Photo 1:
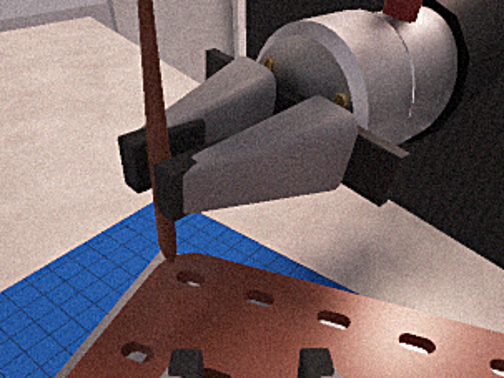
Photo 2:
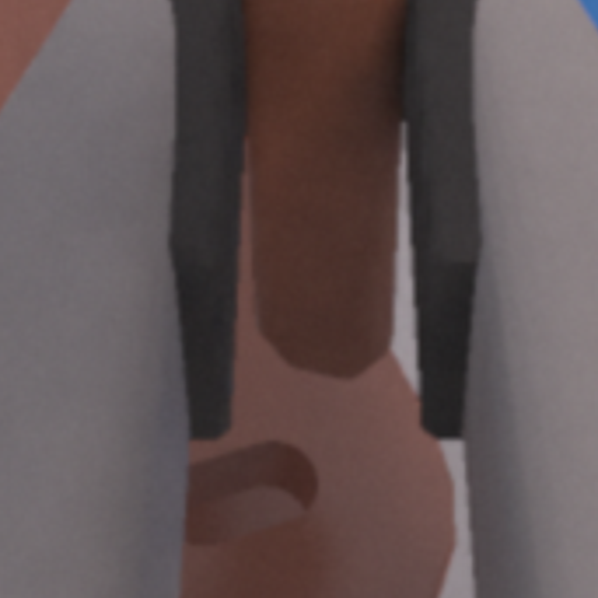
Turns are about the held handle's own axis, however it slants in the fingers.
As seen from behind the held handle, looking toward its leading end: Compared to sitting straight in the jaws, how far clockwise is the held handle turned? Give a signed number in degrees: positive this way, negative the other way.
14.5
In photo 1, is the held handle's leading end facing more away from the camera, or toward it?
Away
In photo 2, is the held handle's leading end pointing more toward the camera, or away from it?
Away
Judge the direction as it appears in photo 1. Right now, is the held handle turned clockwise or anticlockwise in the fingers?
Clockwise
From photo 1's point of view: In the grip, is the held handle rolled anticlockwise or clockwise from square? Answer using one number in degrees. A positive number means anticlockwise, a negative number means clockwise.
-14.5
